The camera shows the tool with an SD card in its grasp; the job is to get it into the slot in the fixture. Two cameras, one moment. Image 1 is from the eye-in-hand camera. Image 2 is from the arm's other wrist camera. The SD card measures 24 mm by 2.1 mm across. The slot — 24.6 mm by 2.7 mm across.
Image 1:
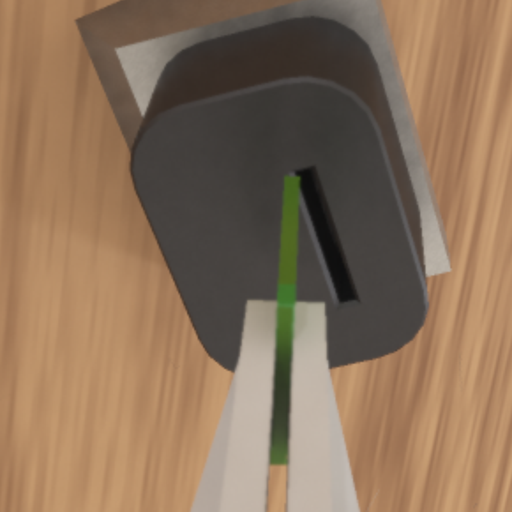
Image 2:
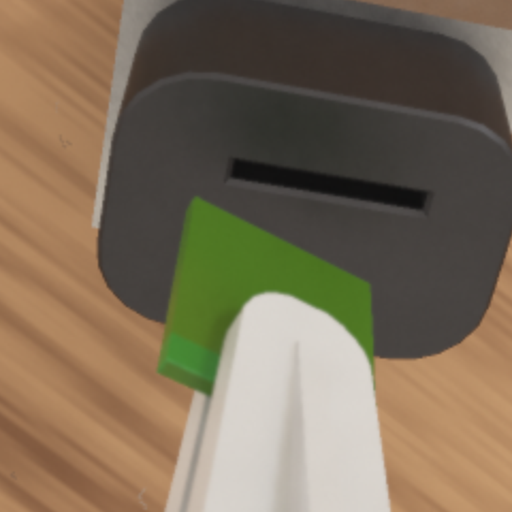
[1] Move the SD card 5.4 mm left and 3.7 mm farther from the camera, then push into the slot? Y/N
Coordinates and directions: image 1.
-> No. That move goes the wrong way. Roll the SD card 19° counterclockwise, as seen from its rear end. Shift the SD card 5.4 mm right and 3.7 mm farther from the camera. Then push it straight in.
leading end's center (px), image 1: (288, 249)
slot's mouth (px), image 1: (326, 240)
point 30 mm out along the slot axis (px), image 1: (320, 363)
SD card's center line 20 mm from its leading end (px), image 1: (284, 330)
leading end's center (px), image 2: (280, 246)
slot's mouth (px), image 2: (329, 188)
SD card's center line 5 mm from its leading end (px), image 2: (278, 269)
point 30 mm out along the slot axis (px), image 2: (331, 335)
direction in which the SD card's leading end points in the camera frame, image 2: [-0.04, -0.46, 0.89]
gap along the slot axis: 8.9 mm
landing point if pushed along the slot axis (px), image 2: (281, 207)
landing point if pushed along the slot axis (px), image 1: (291, 217)
